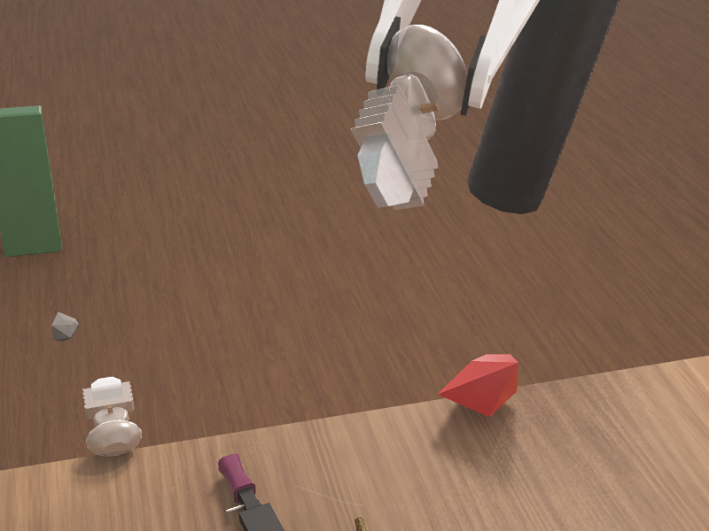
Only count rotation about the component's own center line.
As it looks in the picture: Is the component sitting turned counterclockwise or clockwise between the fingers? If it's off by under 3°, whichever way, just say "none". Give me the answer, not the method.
Counterclockwise
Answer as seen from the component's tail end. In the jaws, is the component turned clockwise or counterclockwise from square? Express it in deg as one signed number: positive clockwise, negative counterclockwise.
29.6
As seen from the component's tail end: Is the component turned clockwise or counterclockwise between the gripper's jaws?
Clockwise
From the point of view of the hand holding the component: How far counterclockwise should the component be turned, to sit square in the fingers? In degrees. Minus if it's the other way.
29.6
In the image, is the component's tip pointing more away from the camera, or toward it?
Toward
